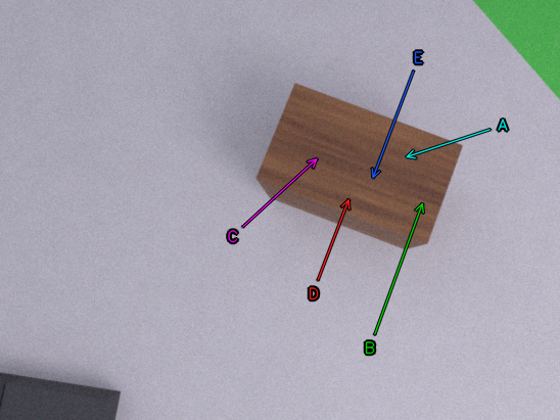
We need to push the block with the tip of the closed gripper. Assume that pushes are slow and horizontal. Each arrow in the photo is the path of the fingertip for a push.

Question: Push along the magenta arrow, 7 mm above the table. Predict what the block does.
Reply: It slides, and turns clockwise by about 35° (seen from above).
